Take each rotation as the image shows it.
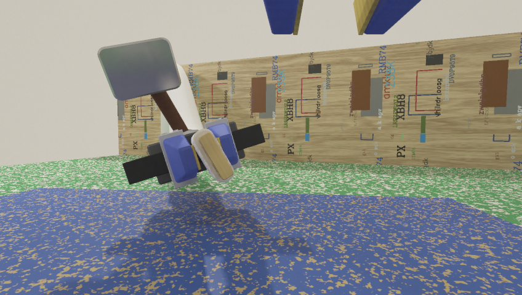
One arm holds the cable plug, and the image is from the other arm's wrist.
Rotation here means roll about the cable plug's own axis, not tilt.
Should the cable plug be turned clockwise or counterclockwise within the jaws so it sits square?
Clockwise
